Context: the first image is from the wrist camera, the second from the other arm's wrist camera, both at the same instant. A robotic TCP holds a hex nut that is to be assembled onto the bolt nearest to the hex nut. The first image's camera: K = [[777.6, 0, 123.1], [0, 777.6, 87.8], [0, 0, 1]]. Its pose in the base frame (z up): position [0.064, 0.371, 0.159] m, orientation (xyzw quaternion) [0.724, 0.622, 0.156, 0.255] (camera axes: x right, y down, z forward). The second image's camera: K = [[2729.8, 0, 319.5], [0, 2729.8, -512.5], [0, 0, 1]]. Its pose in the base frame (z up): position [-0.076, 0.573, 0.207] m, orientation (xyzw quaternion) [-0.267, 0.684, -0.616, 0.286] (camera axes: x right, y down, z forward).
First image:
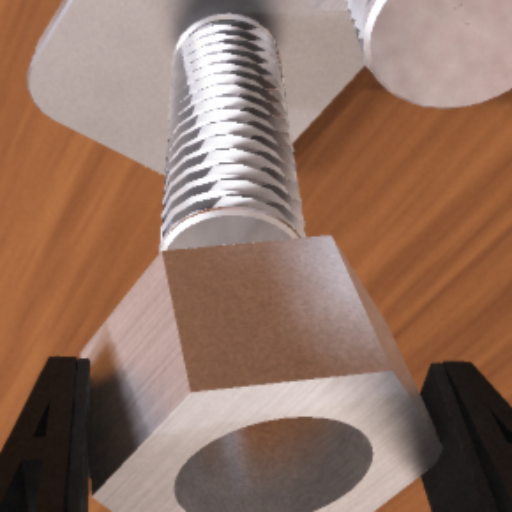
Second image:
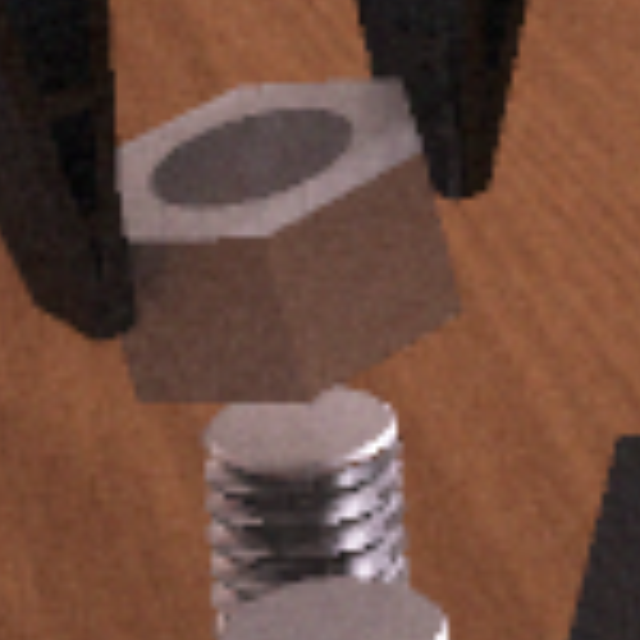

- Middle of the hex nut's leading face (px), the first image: (235, 335)
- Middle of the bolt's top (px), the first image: (232, 266)
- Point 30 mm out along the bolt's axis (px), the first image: (238, 445)
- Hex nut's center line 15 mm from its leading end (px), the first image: (262, 433)
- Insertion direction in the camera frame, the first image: [0.09, -0.56, 0.82]
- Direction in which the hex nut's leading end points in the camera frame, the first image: [-0.11, -0.58, 0.81]
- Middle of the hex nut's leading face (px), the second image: (294, 314)
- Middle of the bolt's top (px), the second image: (300, 423)
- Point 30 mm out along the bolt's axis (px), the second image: (284, 175)
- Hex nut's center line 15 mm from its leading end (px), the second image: (262, 198)
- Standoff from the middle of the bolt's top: 13 mm
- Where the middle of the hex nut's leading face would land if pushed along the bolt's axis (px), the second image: (301, 423)
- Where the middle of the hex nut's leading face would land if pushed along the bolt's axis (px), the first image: (233, 265)
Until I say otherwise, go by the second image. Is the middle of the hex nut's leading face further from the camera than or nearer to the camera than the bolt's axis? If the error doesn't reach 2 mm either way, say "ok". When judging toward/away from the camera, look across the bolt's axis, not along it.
ok
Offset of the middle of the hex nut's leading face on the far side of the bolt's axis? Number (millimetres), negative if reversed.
0
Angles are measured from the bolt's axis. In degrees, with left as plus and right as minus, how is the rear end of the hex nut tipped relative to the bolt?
+11°
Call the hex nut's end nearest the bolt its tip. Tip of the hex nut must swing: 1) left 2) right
1
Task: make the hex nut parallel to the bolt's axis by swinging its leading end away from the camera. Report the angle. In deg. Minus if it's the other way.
-5
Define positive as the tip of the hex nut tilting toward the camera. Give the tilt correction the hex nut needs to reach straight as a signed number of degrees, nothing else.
5
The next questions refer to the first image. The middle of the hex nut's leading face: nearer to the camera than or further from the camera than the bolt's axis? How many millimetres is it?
0 mm
